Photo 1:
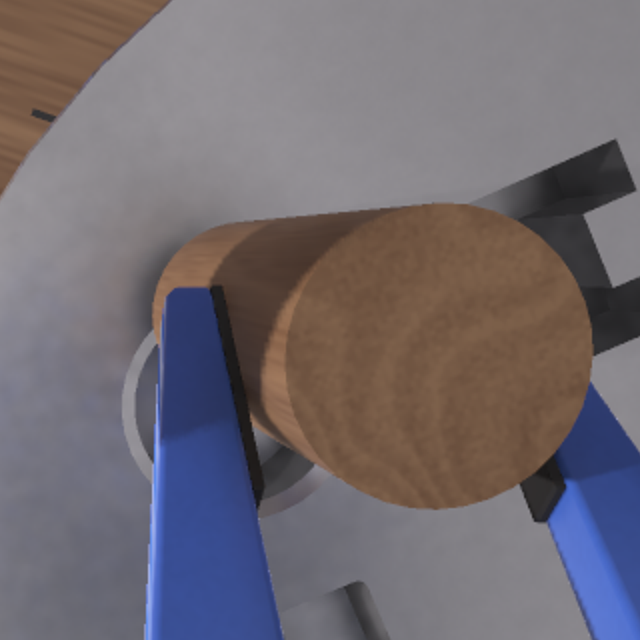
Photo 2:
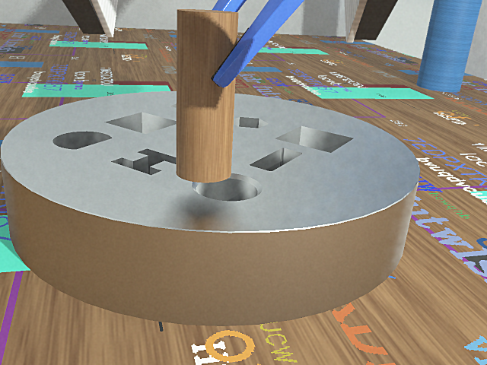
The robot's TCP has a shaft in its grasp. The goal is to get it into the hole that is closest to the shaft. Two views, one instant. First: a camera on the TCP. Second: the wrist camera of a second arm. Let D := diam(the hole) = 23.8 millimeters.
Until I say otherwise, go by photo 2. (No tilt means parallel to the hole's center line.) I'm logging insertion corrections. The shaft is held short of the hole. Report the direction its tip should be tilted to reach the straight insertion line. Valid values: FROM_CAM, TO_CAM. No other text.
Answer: FROM_CAM
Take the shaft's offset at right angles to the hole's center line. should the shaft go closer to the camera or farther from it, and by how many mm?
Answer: farther from the camera, 6.8 mm
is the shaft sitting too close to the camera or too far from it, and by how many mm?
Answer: too close to the camera, 6.8 mm
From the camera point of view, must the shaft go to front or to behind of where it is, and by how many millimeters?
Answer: To behind, 6.8 mm
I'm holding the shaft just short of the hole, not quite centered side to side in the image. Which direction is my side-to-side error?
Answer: Leftward.
